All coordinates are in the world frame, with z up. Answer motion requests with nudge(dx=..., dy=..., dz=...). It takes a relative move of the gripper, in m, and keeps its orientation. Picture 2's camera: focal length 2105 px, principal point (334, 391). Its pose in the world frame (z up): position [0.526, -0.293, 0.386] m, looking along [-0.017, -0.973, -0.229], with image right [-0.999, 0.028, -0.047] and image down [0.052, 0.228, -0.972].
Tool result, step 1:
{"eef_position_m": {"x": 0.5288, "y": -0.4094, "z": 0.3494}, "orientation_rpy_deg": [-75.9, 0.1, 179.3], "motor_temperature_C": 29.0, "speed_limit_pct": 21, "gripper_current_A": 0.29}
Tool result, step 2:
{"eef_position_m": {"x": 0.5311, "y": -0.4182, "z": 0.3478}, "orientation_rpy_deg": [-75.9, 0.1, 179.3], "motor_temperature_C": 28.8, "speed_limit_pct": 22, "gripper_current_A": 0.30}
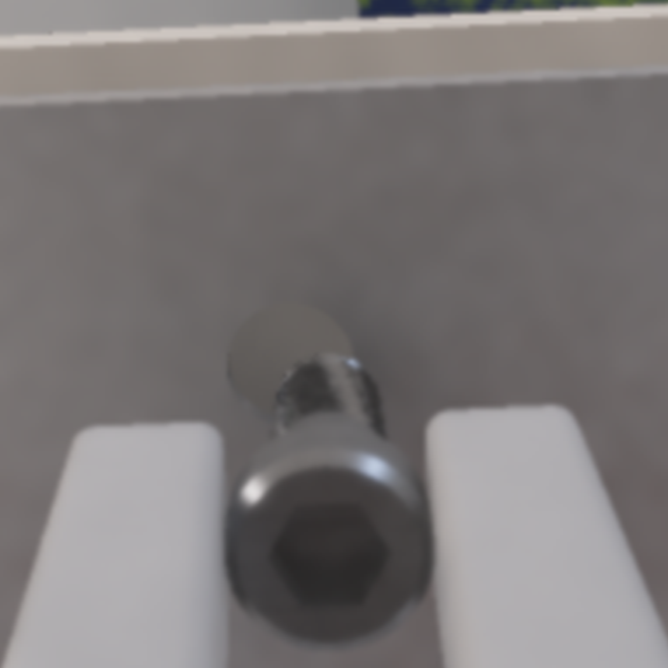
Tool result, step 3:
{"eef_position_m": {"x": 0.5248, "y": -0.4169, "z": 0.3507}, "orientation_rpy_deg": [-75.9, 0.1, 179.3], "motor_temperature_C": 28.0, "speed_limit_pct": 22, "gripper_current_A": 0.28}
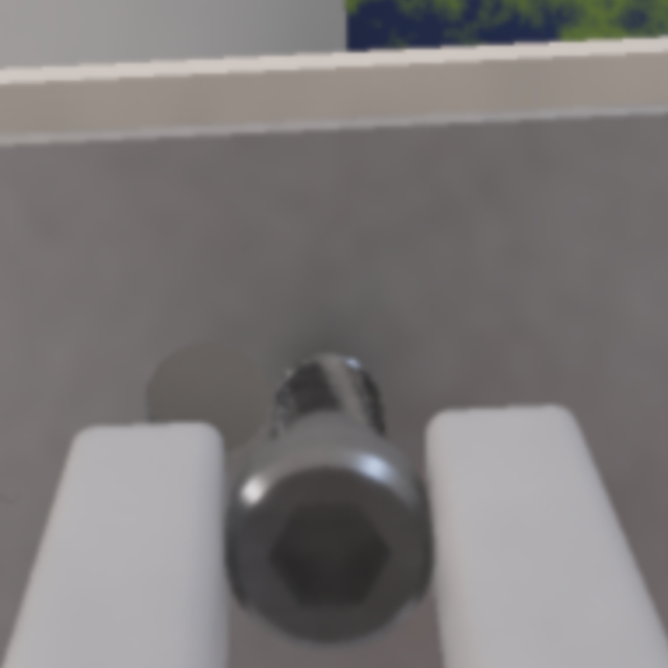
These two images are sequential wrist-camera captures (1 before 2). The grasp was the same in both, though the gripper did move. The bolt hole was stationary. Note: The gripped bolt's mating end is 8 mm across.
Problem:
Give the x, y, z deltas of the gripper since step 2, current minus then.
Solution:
{"x": -0.0063, "y": 0.0013, "z": 0.0029}
